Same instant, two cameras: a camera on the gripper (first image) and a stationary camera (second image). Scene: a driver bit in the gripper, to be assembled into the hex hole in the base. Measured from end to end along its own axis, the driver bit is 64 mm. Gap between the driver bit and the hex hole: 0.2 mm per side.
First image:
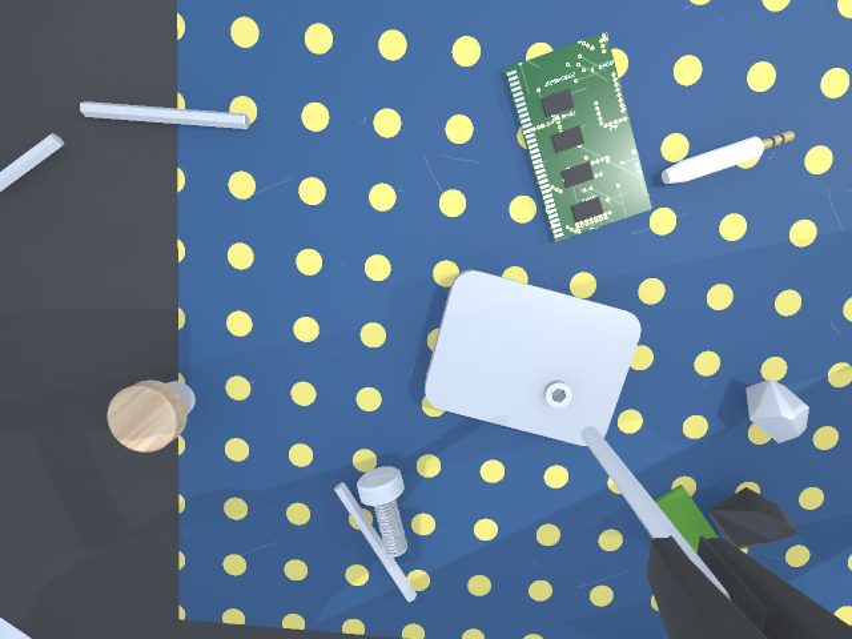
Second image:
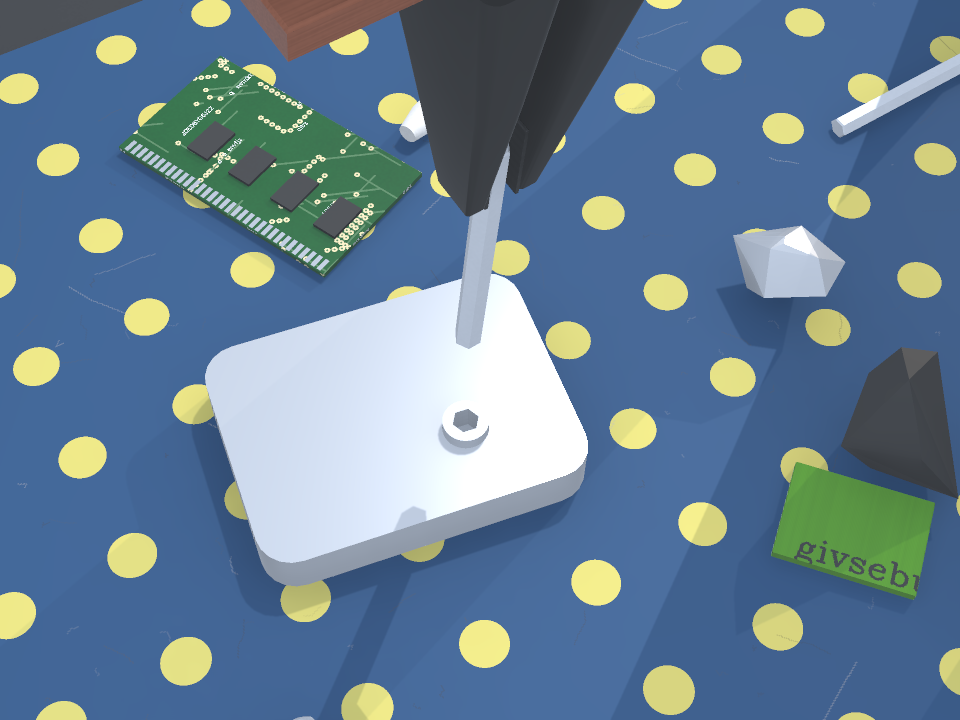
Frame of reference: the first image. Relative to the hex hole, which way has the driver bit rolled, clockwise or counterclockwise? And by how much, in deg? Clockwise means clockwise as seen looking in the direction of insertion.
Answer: Counterclockwise, 14 degrees
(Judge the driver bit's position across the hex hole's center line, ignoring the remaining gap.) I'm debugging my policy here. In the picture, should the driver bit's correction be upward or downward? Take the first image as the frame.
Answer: Upward
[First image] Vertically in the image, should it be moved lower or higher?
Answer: Higher
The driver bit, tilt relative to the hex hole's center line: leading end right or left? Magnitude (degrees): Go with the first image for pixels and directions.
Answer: Left, 1 degree
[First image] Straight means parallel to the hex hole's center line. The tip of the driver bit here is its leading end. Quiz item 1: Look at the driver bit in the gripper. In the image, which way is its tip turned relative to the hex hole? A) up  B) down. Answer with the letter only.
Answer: A
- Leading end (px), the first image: (588, 433)
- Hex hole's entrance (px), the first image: (558, 395)
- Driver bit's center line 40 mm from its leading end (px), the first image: (652, 516)
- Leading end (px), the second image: (467, 337)
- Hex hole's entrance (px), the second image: (465, 420)
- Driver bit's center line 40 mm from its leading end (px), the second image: (483, 226)
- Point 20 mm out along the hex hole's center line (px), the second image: (466, 372)
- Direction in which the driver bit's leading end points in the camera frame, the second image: [-0.08, 0.49, 0.87]
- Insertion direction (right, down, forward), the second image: [-0.01, 0.54, 0.84]
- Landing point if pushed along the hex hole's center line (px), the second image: (466, 423)
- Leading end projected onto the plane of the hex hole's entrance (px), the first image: (558, 397)
